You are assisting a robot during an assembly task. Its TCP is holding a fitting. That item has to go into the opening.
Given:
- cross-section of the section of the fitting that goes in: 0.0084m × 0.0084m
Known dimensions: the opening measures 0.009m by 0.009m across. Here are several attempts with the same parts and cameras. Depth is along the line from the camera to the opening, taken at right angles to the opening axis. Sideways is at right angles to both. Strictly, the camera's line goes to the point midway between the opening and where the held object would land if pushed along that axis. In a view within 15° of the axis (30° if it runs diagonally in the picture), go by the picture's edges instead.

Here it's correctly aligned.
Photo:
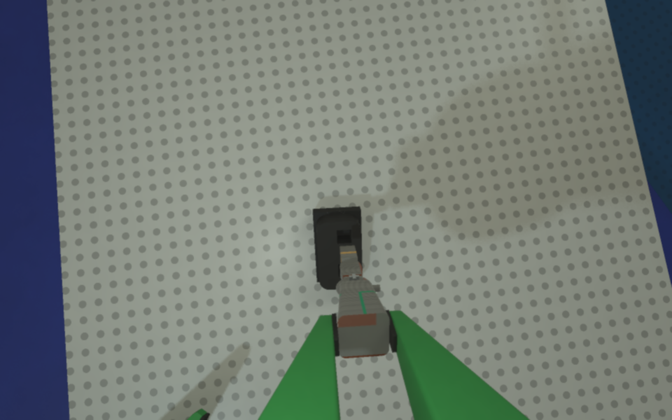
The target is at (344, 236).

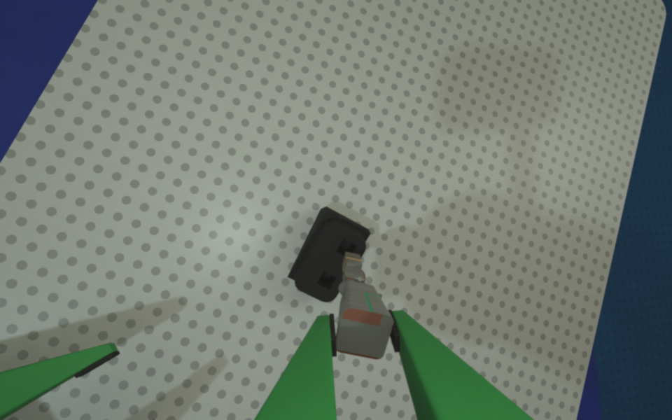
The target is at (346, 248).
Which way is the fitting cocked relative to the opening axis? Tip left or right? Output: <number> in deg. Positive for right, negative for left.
2
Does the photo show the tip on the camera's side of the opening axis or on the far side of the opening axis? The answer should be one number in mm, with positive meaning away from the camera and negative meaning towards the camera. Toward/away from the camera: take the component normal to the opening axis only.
3.6
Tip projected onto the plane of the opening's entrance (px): (349, 253)
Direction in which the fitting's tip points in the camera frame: [-0.03, -0.25, 0.97]
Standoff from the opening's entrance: 8.4 mm

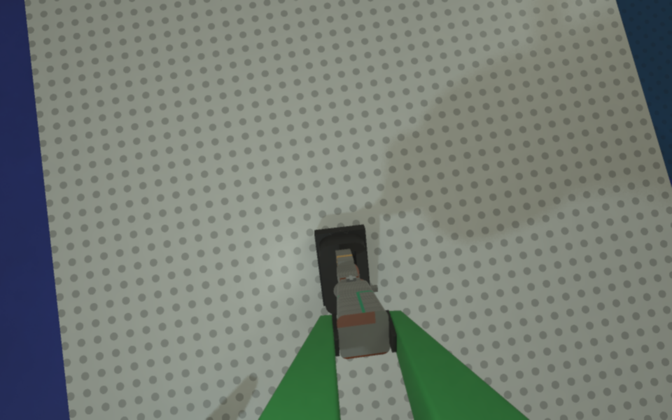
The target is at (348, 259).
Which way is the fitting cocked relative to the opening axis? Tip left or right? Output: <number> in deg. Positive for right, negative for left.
-2
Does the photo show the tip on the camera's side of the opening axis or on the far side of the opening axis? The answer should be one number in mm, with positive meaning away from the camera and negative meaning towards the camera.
-5.5
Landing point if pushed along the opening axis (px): (342, 251)
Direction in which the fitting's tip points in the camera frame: [-0.08, -0.28, 0.96]
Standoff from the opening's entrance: 6.3 mm

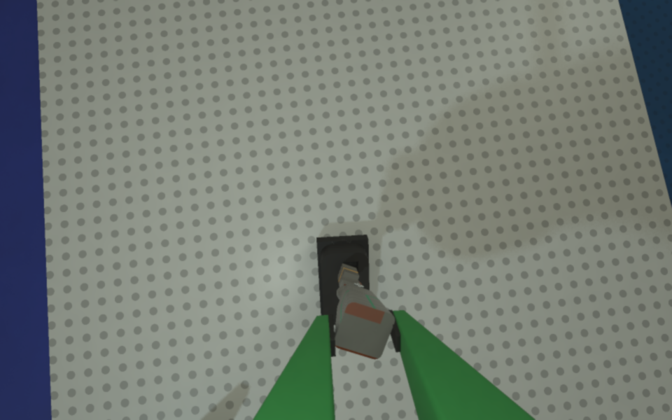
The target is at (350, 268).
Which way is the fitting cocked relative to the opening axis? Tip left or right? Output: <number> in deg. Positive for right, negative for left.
-2
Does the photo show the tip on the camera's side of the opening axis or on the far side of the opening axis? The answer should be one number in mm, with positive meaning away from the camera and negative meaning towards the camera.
0.5
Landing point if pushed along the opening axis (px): (346, 270)
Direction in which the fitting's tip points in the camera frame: [-0.06, -0.14, 0.99]
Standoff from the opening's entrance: 2.2 mm

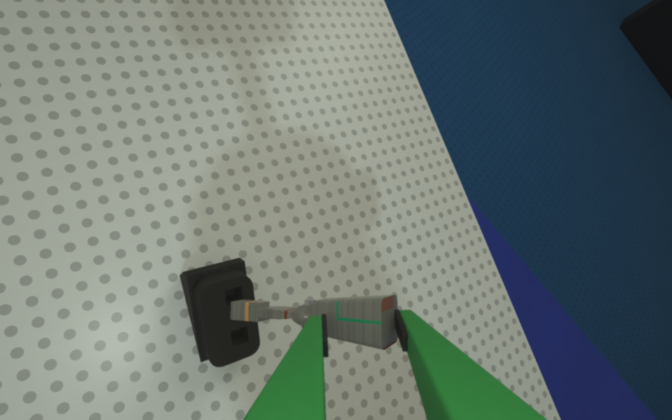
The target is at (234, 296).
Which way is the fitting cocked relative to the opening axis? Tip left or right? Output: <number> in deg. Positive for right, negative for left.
-31
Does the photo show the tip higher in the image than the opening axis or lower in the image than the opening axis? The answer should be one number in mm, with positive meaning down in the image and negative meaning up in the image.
0.7
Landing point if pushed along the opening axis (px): (227, 299)
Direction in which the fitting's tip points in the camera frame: [-0.89, 0.05, 0.44]
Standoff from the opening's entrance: 14.2 mm

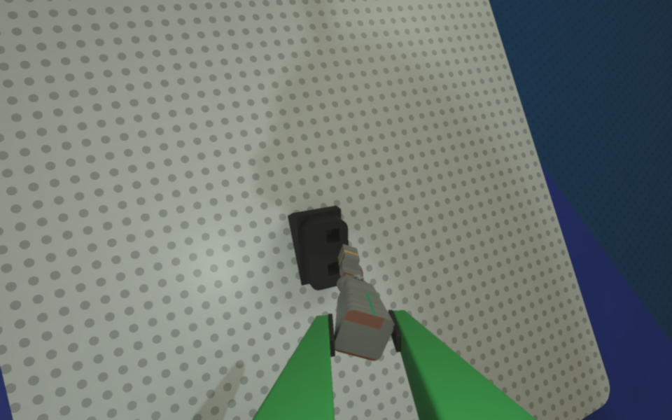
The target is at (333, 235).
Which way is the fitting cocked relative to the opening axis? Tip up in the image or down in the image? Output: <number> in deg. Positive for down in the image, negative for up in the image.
-15
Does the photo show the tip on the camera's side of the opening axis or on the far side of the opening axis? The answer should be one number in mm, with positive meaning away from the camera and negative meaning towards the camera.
-4.7
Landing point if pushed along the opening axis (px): (326, 233)
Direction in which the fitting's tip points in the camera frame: [-0.05, -0.31, 0.95]
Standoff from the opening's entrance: 31.1 mm

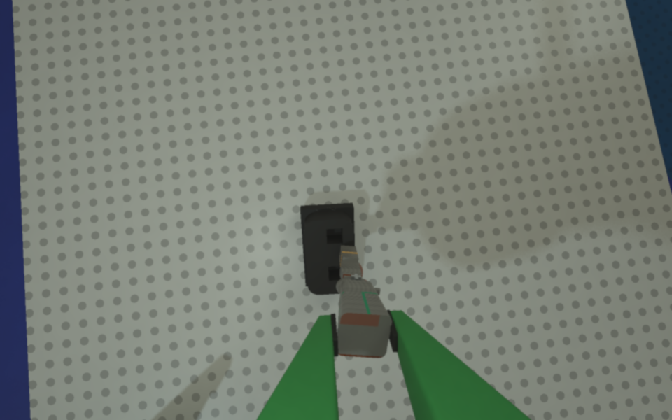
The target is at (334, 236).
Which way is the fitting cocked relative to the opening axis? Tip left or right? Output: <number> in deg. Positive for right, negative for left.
0
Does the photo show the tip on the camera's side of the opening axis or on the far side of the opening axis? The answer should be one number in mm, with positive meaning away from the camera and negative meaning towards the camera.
10.7
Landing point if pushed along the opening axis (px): (347, 251)
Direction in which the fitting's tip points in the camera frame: [-0.05, -0.31, 0.95]
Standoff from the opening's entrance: 0.7 mm

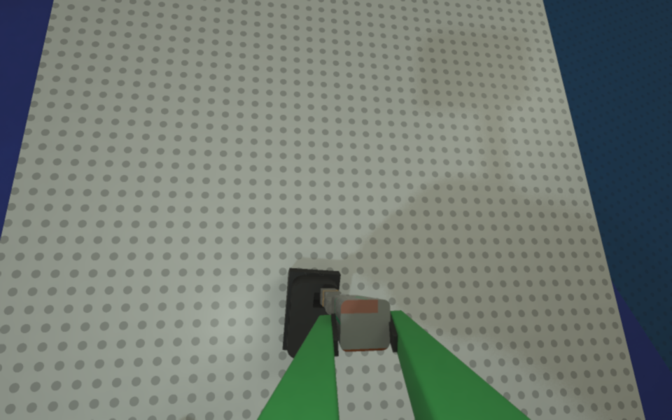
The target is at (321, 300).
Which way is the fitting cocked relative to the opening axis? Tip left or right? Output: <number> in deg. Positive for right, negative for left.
-7
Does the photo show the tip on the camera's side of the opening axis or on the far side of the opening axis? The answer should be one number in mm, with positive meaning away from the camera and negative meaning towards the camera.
-3.1
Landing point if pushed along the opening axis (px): (326, 293)
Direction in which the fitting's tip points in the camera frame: [-0.21, 0.06, 0.98]
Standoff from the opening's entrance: 4.4 mm
